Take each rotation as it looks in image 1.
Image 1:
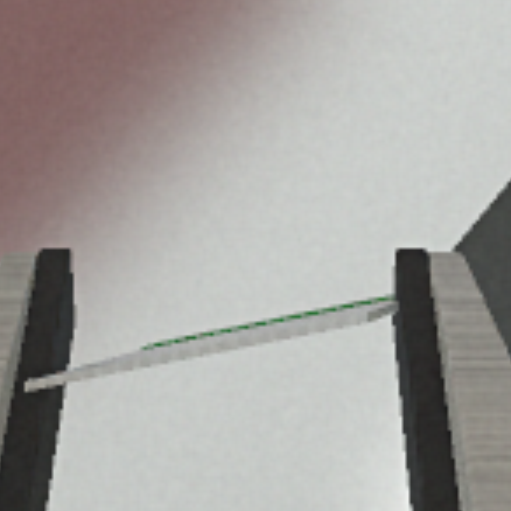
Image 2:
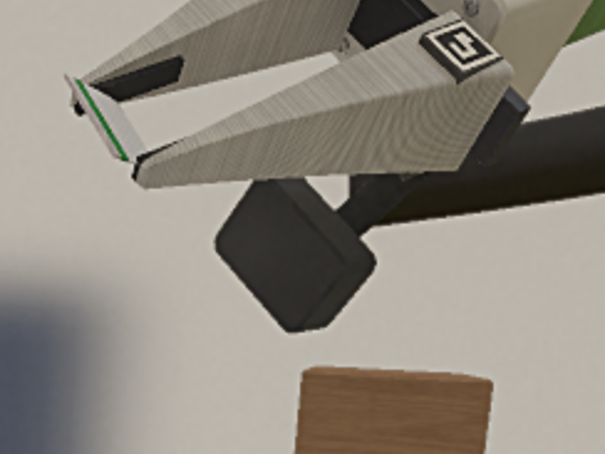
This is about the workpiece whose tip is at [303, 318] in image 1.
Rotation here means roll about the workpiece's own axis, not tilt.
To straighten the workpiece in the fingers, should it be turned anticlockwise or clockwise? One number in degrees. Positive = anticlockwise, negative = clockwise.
-11
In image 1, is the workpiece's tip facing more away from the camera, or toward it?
away
